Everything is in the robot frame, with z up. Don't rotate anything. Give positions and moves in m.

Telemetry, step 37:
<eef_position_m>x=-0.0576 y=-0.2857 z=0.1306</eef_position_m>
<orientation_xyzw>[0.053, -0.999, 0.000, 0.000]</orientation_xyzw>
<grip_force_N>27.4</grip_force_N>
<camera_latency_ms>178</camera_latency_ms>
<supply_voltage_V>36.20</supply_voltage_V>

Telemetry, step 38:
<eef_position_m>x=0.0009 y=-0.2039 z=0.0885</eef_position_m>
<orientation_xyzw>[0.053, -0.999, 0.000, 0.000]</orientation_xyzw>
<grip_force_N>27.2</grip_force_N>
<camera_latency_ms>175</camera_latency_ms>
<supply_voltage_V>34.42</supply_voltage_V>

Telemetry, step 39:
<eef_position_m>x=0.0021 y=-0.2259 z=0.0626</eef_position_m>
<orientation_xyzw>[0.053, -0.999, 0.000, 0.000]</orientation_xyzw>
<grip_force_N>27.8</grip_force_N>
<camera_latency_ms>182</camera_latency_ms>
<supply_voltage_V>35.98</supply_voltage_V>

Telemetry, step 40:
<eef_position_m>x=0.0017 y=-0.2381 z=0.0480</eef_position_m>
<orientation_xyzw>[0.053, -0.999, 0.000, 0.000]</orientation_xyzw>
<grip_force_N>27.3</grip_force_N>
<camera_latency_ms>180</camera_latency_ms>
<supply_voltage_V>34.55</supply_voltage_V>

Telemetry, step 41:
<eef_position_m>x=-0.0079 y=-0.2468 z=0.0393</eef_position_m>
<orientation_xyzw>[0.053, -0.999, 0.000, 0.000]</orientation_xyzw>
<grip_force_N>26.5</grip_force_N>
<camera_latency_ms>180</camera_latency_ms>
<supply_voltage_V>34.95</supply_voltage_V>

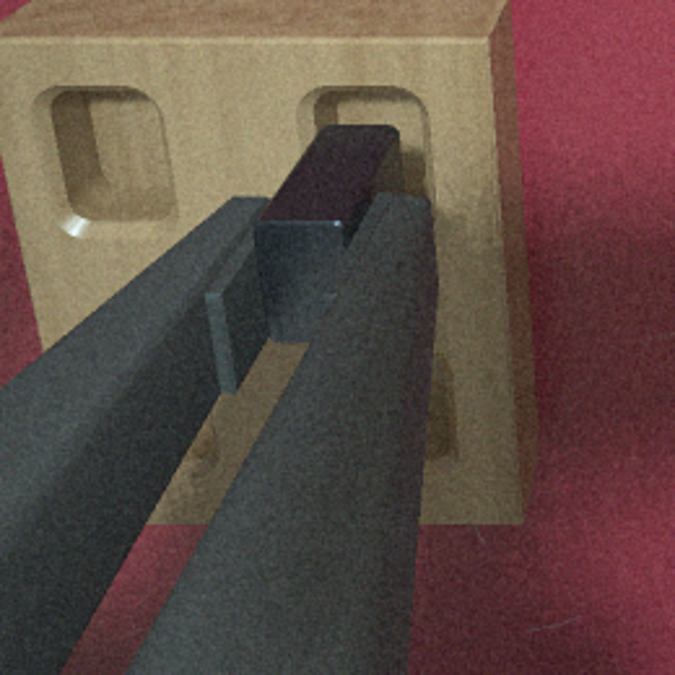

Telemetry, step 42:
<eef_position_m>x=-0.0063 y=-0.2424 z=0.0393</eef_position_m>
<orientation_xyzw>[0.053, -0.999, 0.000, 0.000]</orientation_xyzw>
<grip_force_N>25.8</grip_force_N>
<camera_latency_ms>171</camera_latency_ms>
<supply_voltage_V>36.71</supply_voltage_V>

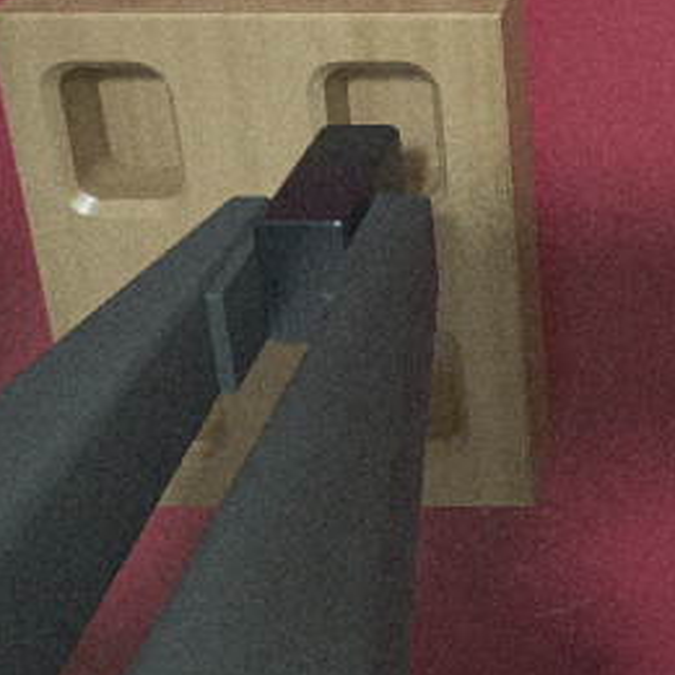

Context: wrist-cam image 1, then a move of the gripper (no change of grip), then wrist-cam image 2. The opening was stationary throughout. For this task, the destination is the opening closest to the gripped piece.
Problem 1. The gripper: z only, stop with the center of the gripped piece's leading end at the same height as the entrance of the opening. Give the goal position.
x=-0.0063 y=-0.2424 z=0.0296

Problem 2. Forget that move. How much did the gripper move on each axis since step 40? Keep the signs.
x=-0.0080 y=-0.0043 z=-0.0087

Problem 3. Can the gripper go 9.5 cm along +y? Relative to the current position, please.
x=0.0000 y=0.0950 z=0.0000
